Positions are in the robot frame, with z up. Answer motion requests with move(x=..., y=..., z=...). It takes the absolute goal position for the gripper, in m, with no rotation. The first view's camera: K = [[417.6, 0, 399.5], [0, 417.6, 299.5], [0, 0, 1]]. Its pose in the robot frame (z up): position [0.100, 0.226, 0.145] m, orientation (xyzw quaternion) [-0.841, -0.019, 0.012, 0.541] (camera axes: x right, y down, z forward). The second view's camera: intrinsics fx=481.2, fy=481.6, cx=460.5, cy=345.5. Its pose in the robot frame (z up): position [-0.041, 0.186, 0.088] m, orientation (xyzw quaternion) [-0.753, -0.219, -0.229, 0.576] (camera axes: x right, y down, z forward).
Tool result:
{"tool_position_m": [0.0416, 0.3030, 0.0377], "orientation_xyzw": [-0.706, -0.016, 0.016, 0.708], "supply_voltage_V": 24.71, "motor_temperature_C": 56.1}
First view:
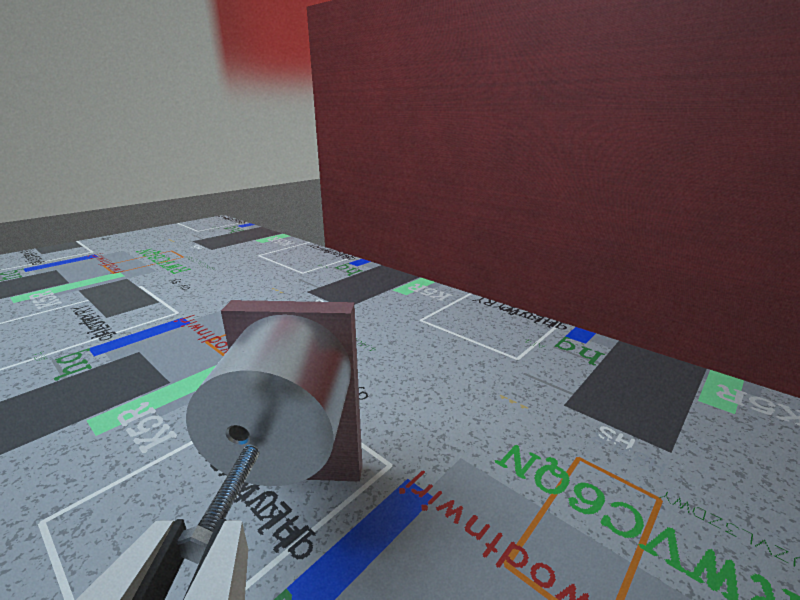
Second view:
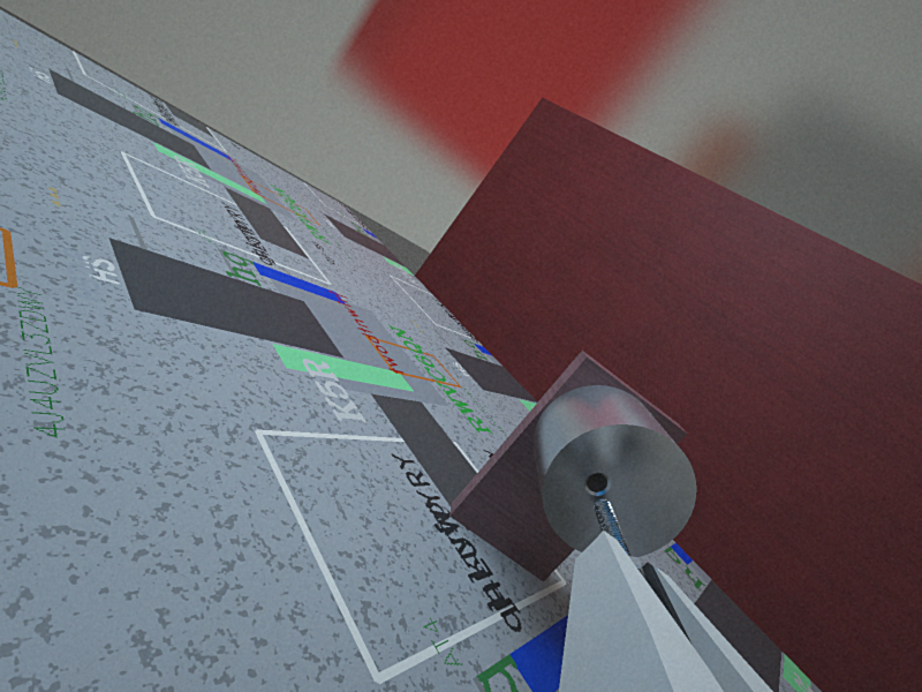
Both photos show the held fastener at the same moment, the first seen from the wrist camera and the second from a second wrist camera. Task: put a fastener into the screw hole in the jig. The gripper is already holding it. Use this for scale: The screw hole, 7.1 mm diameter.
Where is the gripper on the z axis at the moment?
0.0377 m
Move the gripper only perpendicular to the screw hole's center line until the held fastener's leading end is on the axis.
move(x=0.0363, y=0.3030, z=0.0421)
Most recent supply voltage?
24.71 V
